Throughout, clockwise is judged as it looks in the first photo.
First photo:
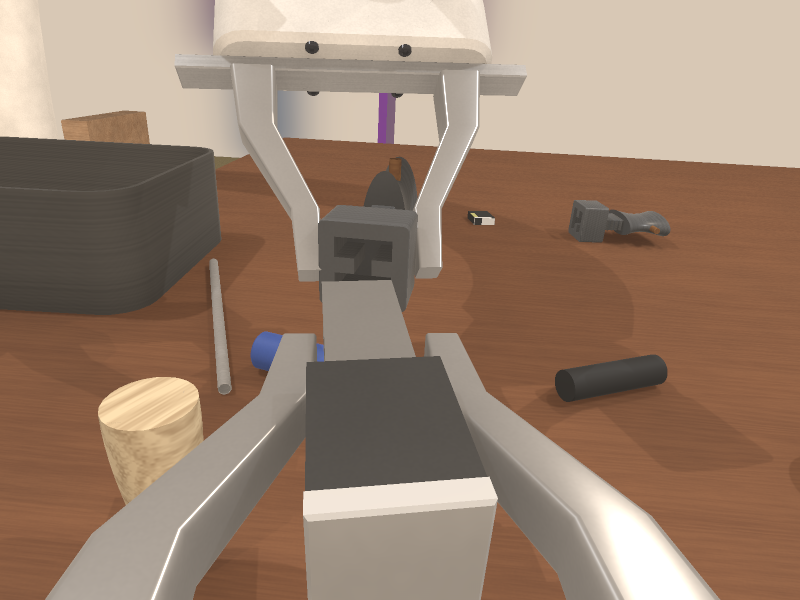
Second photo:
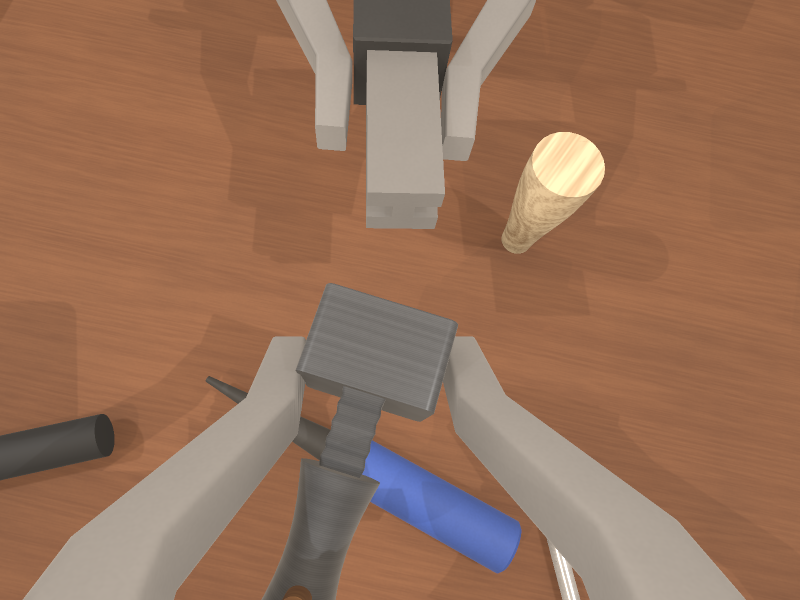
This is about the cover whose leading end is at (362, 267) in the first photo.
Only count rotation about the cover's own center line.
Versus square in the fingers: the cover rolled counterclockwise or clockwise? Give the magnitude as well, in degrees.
0°
